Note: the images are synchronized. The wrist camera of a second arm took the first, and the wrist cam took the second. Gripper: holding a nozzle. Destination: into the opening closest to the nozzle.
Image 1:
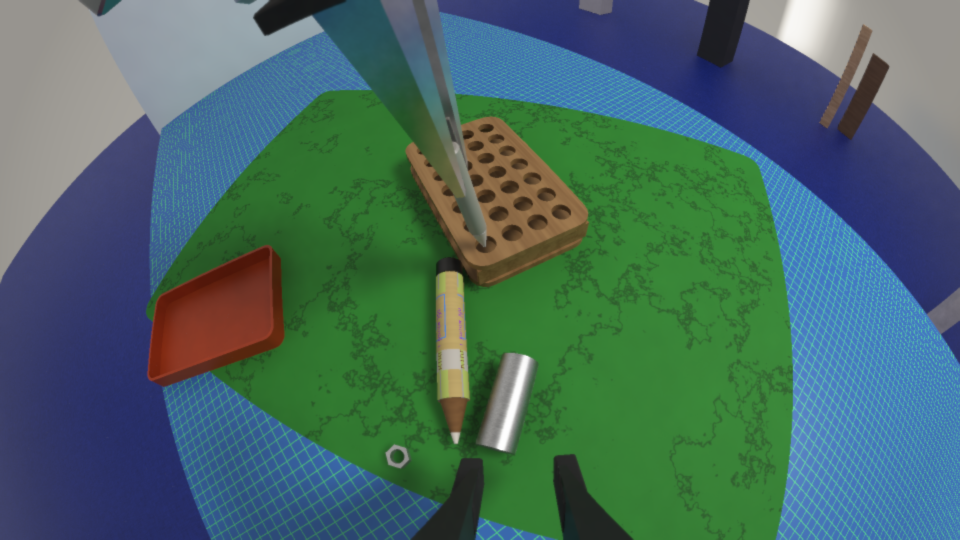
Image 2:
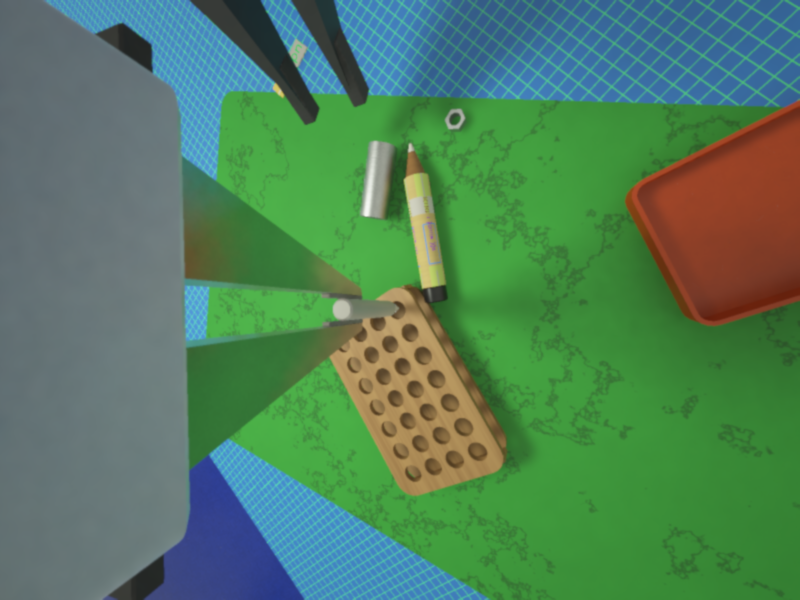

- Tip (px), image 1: (484, 245)
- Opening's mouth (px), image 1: (485, 244)
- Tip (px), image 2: (397, 308)
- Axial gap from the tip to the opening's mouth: 0.3 mm
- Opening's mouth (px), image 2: (396, 310)
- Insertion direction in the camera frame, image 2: [0.41, -0.13, 0.90]
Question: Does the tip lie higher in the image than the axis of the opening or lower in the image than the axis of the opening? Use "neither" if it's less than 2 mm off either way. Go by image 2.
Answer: neither
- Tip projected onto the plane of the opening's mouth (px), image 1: (484, 246)
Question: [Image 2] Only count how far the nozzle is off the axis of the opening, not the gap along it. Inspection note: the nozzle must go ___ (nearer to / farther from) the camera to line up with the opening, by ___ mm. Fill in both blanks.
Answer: Farther from, 1.1 mm
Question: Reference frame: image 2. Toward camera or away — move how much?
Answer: 1.1 mm away from the camera.
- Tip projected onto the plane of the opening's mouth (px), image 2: (397, 308)
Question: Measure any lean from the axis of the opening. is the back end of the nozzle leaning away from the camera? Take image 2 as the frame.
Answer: no
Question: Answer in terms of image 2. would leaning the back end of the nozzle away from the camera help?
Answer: yes
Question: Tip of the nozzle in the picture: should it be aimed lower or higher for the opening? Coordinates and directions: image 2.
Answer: higher
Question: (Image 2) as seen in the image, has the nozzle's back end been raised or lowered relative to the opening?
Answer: it's been raised.
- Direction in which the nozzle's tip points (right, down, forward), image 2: [0.30, -0.01, 0.95]
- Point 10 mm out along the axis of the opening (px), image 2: (391, 311)
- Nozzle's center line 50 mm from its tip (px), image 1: (467, 200)
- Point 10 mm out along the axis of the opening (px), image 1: (484, 234)
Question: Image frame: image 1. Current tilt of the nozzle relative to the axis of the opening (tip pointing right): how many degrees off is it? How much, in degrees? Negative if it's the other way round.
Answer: 8
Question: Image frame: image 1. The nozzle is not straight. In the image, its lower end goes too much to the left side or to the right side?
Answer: right
